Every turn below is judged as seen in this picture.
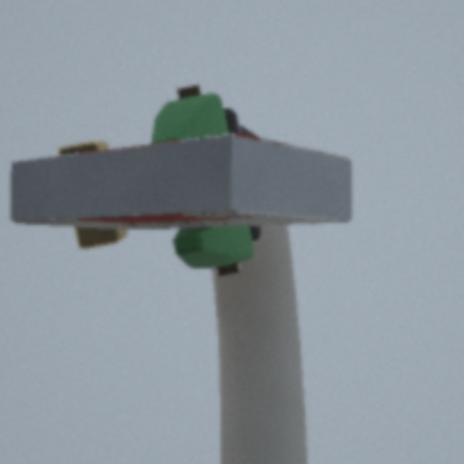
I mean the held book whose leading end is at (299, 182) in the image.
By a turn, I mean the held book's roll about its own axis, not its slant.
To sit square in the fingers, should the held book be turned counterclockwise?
Yes
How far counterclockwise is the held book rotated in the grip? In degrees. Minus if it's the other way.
-14
